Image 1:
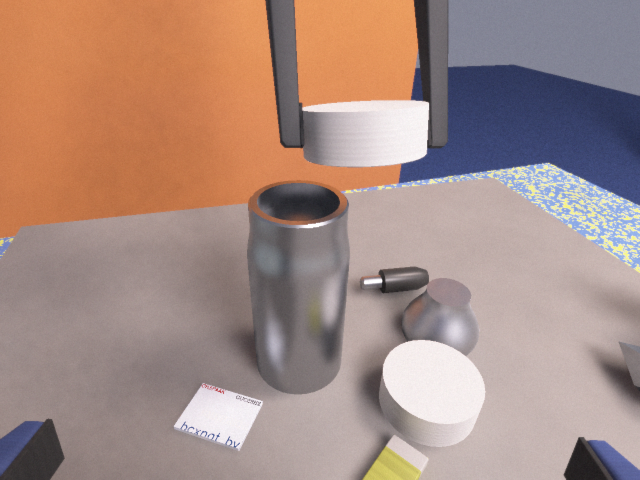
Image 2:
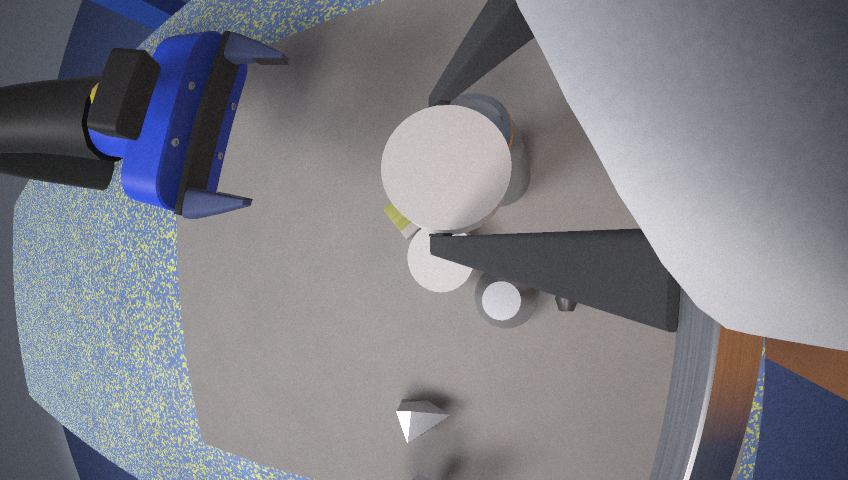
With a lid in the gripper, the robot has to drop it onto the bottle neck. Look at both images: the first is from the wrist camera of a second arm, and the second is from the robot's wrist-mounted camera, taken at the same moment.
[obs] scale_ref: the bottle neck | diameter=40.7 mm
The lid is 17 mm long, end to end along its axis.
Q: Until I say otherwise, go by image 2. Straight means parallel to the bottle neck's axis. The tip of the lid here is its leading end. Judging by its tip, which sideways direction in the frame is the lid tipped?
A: Left
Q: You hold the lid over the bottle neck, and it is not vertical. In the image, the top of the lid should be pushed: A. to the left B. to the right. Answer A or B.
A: A
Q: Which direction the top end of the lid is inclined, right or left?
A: It is inclined to the right.
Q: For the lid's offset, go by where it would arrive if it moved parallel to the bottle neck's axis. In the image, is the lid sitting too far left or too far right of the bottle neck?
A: Left
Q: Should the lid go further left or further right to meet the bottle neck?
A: right
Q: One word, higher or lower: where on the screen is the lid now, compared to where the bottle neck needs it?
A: lower
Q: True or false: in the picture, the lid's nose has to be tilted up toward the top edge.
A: True
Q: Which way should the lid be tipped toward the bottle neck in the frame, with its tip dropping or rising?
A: rising
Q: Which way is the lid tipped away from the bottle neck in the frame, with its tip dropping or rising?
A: dropping
